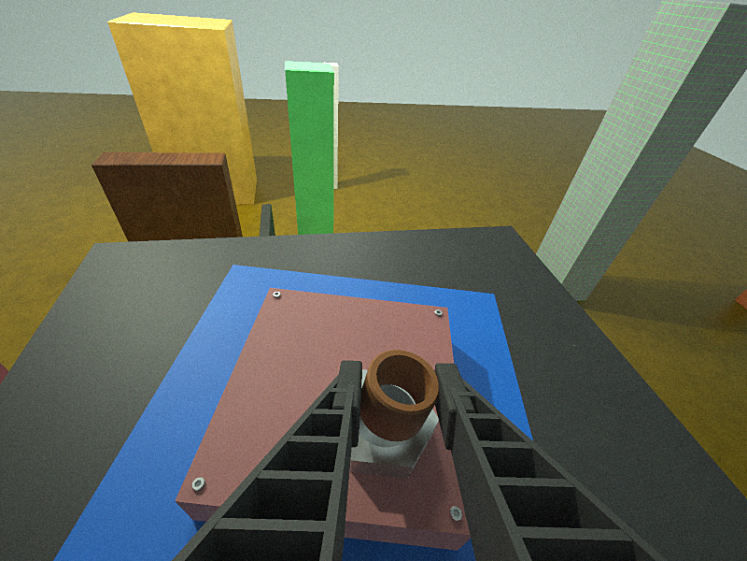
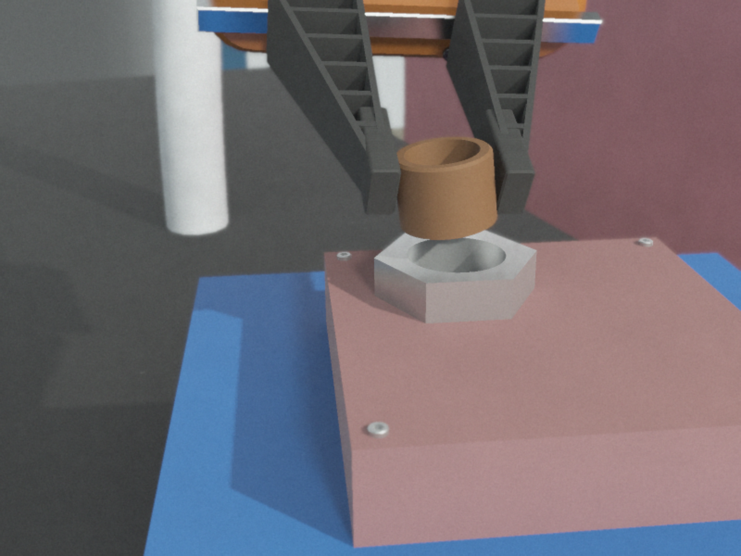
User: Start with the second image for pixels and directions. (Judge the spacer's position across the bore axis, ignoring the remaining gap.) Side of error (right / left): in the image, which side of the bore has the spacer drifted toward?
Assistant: Left
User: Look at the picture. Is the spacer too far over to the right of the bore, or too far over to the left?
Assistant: left
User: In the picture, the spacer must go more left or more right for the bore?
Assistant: More right
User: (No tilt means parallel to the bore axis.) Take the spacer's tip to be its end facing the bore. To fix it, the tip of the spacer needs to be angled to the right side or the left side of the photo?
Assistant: It needs to be angled to the left side.
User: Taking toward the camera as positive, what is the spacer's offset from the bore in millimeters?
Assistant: -1.6 mm
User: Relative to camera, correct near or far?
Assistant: Near
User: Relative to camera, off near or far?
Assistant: Far
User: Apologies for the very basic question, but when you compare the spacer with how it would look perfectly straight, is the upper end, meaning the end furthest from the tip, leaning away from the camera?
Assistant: No
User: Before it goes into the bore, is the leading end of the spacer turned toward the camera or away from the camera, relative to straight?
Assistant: away
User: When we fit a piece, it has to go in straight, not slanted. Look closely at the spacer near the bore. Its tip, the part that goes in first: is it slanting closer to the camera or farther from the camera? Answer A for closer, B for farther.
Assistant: B
